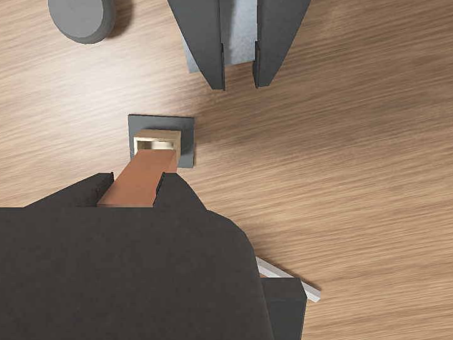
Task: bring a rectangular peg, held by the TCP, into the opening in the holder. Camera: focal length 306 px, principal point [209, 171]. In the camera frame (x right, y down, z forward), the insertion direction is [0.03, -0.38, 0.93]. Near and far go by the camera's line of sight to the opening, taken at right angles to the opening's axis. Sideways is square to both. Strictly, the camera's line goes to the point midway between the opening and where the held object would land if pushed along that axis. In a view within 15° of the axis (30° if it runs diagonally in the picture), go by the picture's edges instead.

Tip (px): [158, 159]
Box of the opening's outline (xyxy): [137, 140, 173, 163]
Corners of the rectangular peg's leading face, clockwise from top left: [139, 149], [176, 149], [177, 169], [141, 169]
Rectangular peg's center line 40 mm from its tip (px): [138, 196]
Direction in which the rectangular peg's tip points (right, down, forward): [0.03, -0.38, 0.93]
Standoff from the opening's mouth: 10.2 mm
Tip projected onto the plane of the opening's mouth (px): [162, 153]
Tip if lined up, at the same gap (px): [151, 158]
